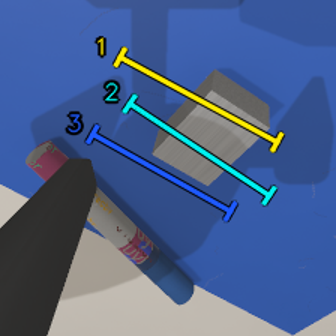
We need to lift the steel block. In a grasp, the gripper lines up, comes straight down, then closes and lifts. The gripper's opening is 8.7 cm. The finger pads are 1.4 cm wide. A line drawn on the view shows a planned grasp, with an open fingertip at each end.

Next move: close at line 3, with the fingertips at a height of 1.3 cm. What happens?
The fingers miss it, and close on air.
